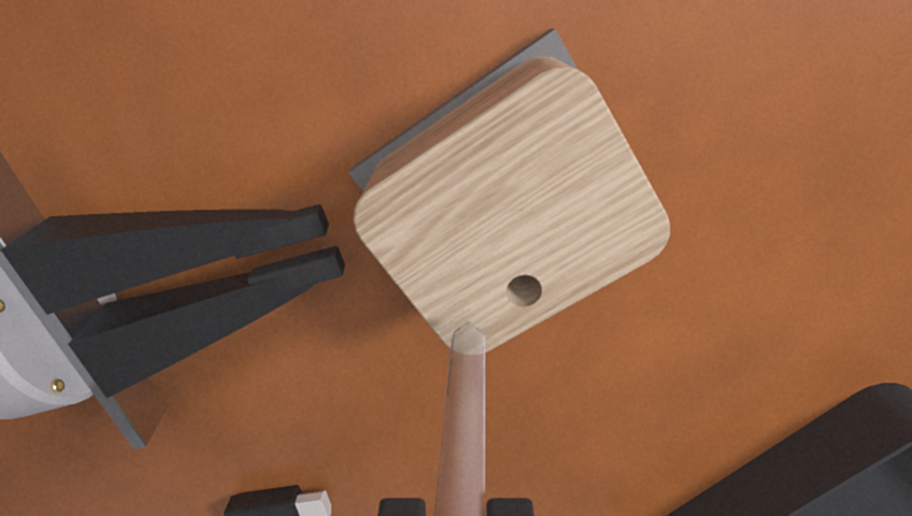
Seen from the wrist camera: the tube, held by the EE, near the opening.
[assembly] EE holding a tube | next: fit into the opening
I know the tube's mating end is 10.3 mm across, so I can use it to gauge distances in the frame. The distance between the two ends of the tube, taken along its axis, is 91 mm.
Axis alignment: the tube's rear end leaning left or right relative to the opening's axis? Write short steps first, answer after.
Tip at (469, 324)
50 mm back along its center line: (463, 432)
If it were straight, that would be at (473, 431)
The difference has a component of 9.8 px left
At about 4.15 px/mm, that's 9.8 / 4.15 = 2.4 mm
Its rear end leans asin(2.4 / 50) = 3° that way, so its tip points right
Answer: Left
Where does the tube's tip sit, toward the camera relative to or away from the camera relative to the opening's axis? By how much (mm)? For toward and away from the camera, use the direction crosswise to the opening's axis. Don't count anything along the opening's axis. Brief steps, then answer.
Tip at (469, 324), opening at (524, 291)
Gap along the axis ≈ 9.7 mm
Pushed straight in, it lands at (468, 309)
Its miss has a component of 11.1 px away from the camera
Scale that way ≈ 2.63 px/mm
Offset = 11.1 / 2.63 = 4.2 mm
Answer: Away, 4.2 mm
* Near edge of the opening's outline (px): (522, 274)
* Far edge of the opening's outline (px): (525, 306)
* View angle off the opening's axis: 28°
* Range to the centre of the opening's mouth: 18.8 cm
